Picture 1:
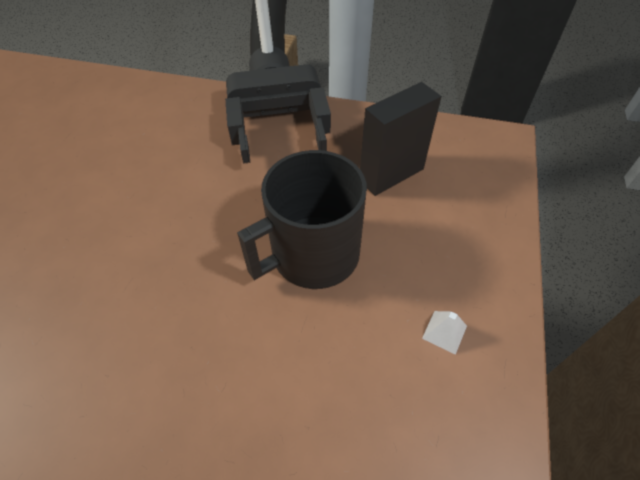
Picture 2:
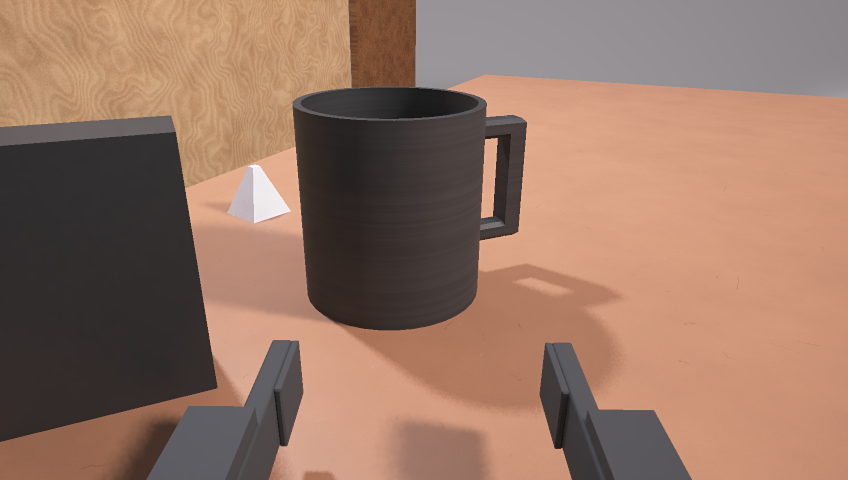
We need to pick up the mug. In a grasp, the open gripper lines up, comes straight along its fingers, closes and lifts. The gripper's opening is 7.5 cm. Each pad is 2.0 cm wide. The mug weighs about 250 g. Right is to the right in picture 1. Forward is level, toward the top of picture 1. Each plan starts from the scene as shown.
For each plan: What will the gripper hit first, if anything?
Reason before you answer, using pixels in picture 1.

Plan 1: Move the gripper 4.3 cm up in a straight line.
Path of the gripper's tip: [284, 151] to [281, 119]
Height above the table: 3.0 cm to 7.4 cm
Nothing is in the way.
Answer: Nothing

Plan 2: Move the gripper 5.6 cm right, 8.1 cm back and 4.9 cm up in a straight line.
Path of the gripper's tip: [284, 151] to [340, 174]
Height above the table: 3.0 cm to 7.9 cm
After 7.1 cm, a finger hits the box at [363, 128].
Answer: The box
